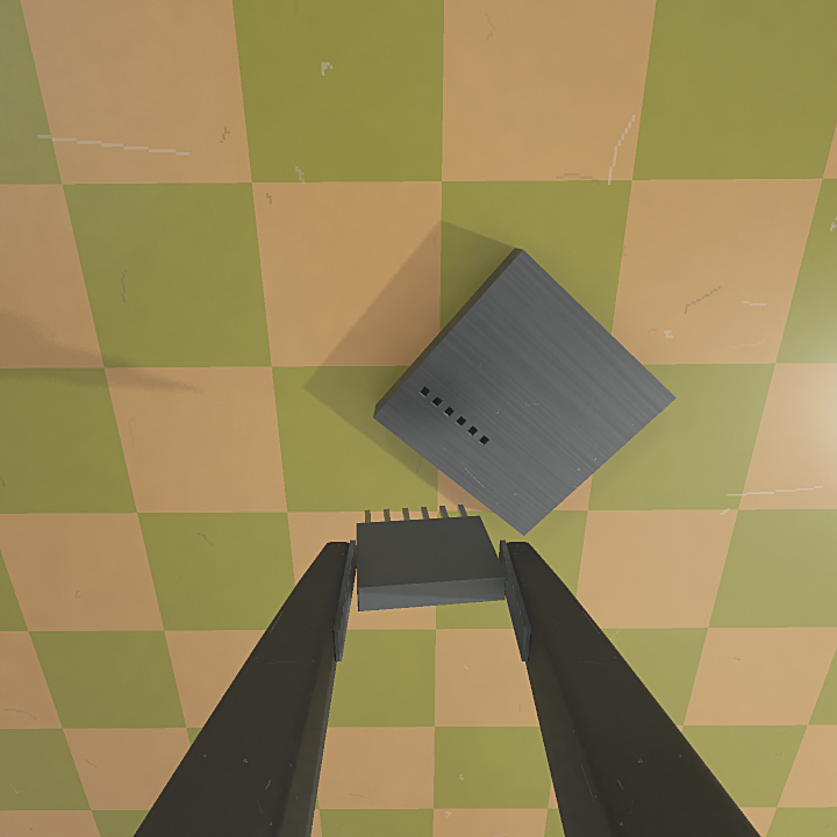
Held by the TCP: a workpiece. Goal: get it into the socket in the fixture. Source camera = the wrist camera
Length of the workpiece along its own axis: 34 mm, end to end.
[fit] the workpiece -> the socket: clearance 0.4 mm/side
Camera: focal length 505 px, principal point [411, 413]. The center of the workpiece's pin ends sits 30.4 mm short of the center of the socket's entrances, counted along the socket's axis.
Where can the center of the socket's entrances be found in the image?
[455, 416]

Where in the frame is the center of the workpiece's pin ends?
[414, 509]

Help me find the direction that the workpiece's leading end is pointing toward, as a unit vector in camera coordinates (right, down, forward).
[-0.11, -0.35, 0.93]

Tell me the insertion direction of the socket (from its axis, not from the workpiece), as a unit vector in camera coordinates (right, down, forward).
[0.00, -0.35, 0.94]

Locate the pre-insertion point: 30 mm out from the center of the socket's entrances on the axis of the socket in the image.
[464, 457]

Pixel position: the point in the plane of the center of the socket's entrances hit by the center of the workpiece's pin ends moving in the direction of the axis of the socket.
[413, 460]

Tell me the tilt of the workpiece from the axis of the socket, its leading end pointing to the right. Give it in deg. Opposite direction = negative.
-6

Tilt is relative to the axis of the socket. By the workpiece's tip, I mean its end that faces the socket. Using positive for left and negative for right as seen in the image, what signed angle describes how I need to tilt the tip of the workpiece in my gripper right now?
-6°

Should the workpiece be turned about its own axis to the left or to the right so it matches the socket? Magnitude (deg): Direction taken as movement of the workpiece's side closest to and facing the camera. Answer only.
41 degrees right

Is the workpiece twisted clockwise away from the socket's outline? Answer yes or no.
No

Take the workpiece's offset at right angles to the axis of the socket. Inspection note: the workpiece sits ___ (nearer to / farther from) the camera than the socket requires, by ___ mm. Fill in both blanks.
Farther from, 13.9 mm

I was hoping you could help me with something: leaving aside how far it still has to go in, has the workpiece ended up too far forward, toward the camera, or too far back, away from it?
back
